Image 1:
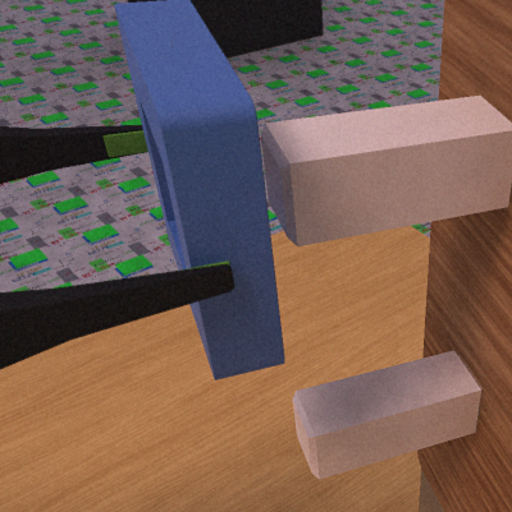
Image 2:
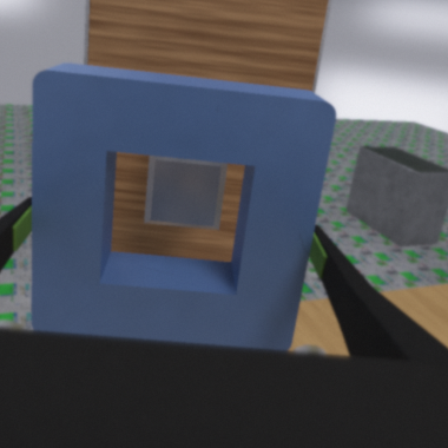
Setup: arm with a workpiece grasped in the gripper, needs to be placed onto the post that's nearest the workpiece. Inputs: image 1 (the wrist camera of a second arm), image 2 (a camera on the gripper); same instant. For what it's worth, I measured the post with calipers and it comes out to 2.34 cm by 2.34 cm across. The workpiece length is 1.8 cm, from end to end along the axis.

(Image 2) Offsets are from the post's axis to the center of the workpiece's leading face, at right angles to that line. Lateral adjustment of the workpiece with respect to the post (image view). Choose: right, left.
Right
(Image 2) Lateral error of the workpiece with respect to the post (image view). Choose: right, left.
Left
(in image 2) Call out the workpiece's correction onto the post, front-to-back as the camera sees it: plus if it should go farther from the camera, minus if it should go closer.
+1.0 mm
